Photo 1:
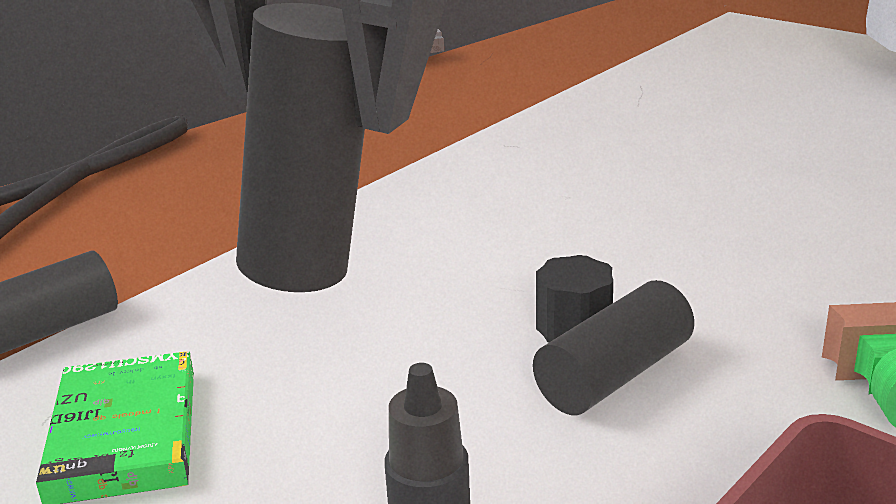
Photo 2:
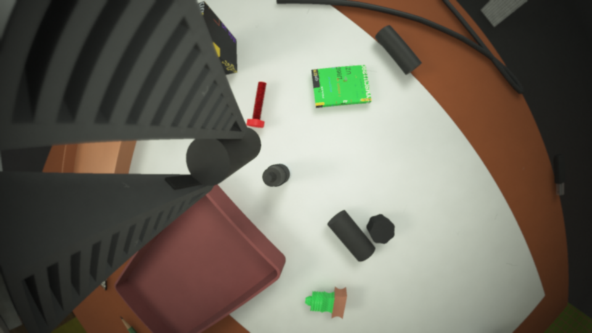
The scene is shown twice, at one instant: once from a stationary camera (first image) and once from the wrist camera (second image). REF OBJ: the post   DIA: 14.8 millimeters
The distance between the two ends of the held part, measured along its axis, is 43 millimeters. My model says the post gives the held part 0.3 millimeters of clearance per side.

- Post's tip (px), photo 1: (420, 369)
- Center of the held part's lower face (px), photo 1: (292, 265)
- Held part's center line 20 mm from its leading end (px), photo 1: (302, 157)
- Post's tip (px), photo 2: (268, 178)
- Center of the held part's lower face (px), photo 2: (244, 144)
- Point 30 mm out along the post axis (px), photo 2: (254, 183)
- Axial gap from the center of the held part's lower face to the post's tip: 28 mm
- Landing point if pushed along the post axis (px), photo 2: (259, 146)
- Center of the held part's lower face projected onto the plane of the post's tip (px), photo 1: (308, 397)

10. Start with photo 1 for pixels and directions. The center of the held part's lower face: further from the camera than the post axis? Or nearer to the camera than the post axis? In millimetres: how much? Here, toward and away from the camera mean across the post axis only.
5 mm nearer

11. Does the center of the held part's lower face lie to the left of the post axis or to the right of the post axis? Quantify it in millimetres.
21 mm left

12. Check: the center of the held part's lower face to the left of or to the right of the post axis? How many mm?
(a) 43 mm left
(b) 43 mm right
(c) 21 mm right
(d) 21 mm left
d

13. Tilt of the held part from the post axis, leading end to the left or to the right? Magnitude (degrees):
11° left

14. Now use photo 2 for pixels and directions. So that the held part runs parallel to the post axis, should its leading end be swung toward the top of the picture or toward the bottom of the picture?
Down

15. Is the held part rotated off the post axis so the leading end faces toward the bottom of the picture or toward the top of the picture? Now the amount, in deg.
11° up

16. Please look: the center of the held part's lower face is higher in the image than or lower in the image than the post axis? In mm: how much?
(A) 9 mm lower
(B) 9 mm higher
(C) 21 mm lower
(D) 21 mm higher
D
